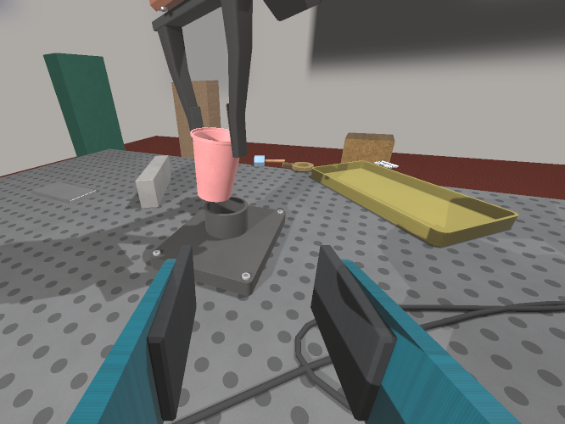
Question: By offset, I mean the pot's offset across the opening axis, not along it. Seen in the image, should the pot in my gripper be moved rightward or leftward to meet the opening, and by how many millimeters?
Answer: Rightward, 10.1 mm

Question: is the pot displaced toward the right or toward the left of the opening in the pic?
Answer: toward the left

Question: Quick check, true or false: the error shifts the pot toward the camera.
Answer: True

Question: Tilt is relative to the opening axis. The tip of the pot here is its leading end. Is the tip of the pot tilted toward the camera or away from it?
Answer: away

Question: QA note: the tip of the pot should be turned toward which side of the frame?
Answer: Right

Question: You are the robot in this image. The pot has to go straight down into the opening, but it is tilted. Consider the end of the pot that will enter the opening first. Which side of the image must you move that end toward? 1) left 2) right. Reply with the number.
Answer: 2

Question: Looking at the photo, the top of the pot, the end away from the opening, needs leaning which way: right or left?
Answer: left
